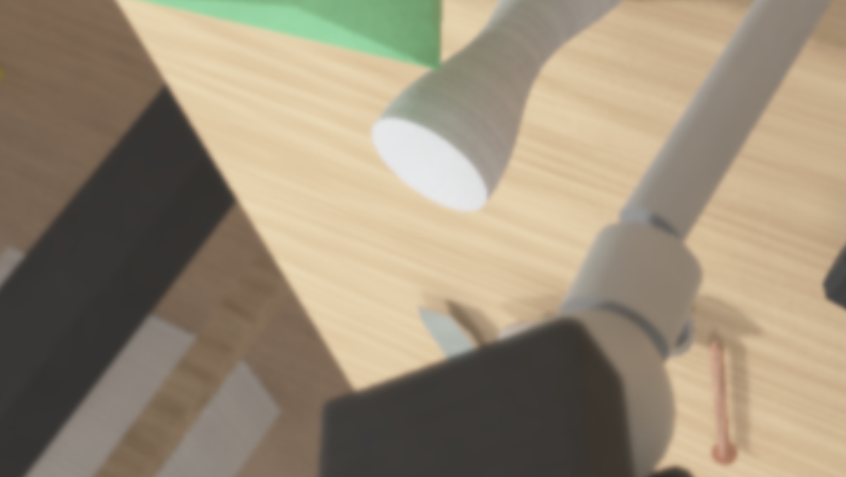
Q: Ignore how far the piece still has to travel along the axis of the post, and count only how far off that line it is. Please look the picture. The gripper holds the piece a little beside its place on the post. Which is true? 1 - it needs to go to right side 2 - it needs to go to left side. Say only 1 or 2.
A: 2
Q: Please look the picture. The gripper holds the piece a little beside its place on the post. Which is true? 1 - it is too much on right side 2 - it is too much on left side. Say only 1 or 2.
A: 1
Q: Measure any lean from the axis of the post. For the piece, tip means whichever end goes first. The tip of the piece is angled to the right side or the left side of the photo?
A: It is angled to the left side.
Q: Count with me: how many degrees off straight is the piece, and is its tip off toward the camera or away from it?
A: 7.4 degrees, away from the camera.
